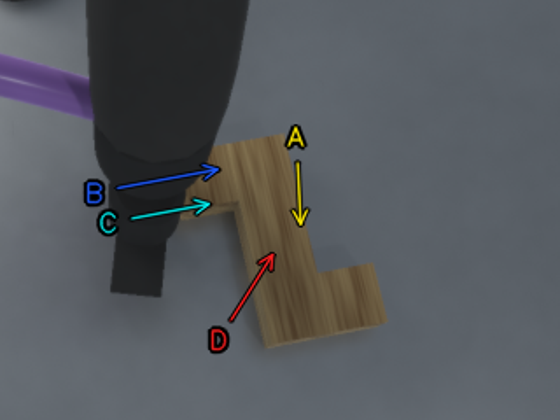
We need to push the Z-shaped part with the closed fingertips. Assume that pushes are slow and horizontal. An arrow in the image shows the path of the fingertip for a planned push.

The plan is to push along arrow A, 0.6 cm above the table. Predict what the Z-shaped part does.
It slides along with almost no turn.
